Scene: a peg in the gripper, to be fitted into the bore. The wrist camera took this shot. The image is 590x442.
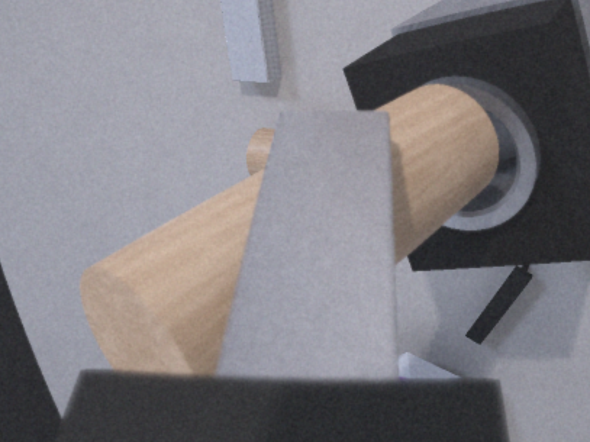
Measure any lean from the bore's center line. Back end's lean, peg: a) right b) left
b

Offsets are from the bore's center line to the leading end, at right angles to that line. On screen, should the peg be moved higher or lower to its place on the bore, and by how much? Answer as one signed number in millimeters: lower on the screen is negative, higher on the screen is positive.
-7.9 mm

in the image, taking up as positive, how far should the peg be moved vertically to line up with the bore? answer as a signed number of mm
-7.9 mm

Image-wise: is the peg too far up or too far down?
Too far up
